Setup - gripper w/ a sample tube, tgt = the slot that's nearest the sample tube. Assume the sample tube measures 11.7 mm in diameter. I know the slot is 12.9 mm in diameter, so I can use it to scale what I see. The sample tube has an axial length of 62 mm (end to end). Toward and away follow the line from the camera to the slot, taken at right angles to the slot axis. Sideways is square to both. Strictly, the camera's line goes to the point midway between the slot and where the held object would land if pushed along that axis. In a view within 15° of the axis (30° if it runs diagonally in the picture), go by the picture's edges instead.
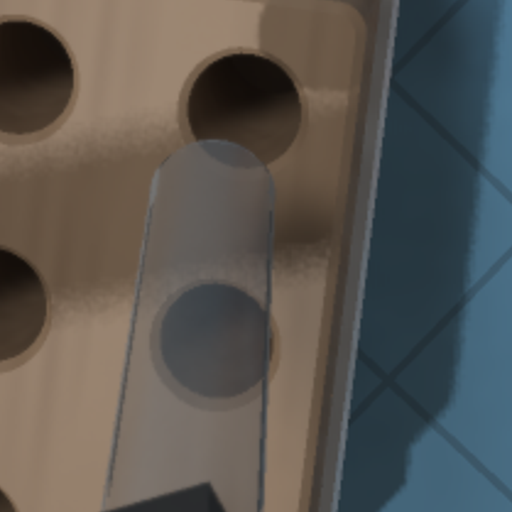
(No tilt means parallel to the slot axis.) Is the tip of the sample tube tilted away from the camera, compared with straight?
No
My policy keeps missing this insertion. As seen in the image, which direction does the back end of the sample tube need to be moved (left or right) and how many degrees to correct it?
Left, 15 degrees
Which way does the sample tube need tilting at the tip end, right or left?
Right
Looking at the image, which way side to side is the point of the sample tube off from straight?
Left
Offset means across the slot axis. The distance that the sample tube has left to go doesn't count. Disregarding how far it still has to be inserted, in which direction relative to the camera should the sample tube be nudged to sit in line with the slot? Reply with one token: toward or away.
away
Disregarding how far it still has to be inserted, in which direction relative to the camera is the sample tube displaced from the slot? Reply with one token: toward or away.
toward
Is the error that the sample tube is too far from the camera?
No
